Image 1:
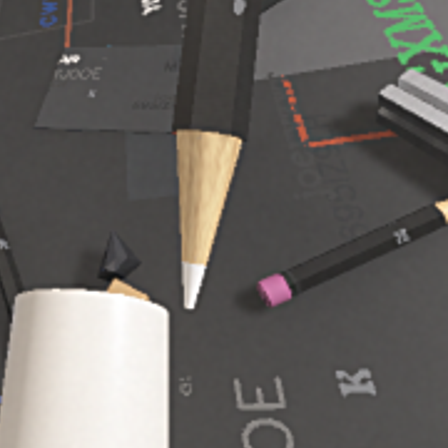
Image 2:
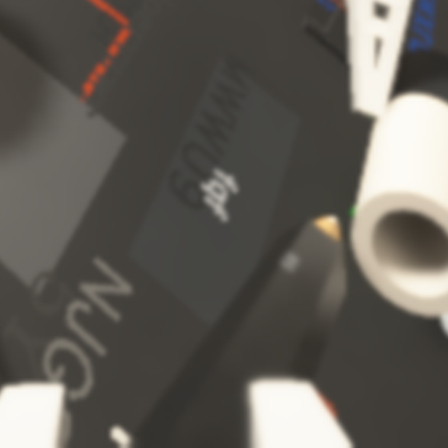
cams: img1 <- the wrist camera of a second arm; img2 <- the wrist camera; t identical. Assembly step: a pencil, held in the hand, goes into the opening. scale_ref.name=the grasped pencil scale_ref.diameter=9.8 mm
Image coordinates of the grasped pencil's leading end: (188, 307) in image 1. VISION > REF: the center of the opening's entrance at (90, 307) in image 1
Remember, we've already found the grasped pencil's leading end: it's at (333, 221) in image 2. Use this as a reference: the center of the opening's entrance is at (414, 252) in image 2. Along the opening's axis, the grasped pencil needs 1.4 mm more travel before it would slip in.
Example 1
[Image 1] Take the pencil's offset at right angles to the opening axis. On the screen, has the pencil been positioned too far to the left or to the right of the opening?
It has been positioned too far to the right.
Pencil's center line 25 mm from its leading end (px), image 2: (307, 269)
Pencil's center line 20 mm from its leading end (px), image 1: (207, 148)
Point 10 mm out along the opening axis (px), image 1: (96, 227)
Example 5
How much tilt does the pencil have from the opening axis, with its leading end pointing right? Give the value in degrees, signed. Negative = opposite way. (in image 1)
-6
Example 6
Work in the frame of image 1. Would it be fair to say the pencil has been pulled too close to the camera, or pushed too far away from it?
pushed
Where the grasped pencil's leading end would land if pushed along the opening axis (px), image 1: (188, 319)
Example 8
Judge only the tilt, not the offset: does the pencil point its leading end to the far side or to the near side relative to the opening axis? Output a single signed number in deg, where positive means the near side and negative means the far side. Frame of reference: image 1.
-21
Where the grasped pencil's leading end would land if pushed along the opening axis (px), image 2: (334, 215)
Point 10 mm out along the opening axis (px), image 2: (410, 301)
